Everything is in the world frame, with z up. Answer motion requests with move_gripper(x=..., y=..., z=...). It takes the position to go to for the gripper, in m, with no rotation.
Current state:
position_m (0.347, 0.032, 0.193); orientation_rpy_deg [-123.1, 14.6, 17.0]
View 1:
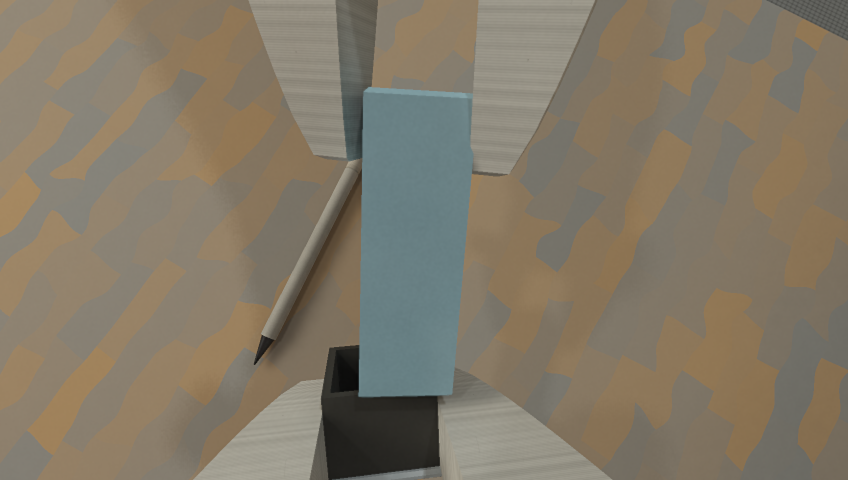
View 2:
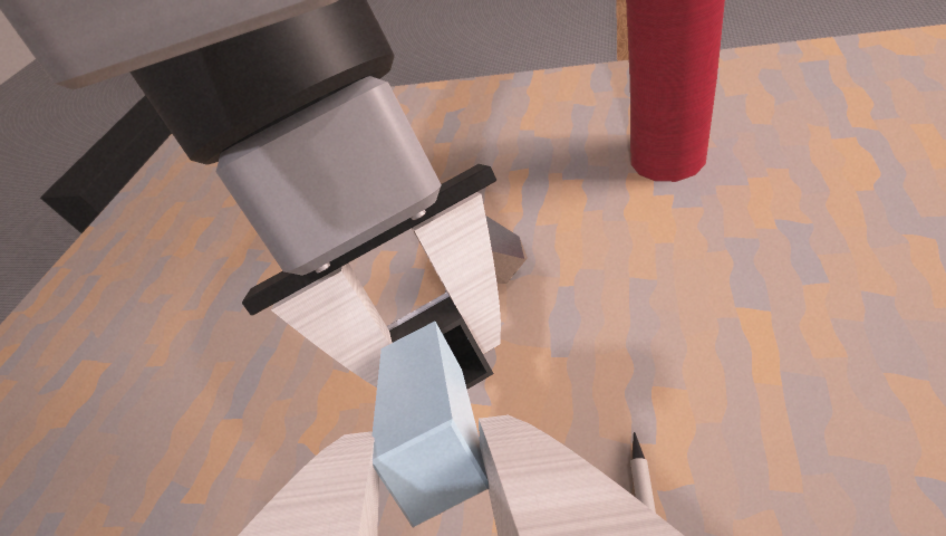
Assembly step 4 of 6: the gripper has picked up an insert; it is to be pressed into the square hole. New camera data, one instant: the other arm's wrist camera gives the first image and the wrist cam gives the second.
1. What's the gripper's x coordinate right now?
0.347

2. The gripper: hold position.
move_gripper(x=0.347, y=0.032, z=0.193)
